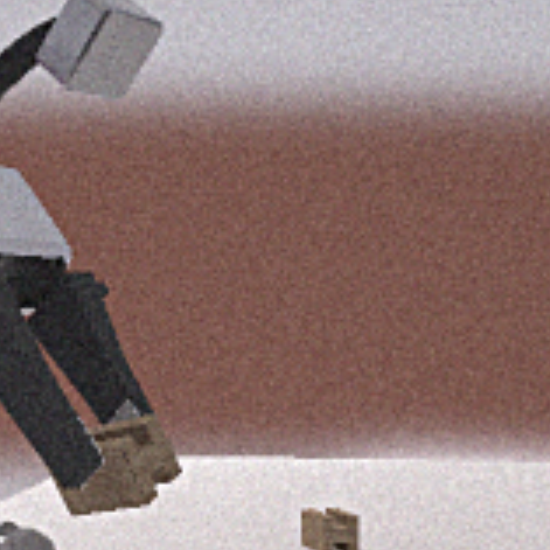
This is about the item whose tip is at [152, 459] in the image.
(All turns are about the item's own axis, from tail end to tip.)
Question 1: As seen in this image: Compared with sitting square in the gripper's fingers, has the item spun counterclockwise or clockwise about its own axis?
Counterclockwise
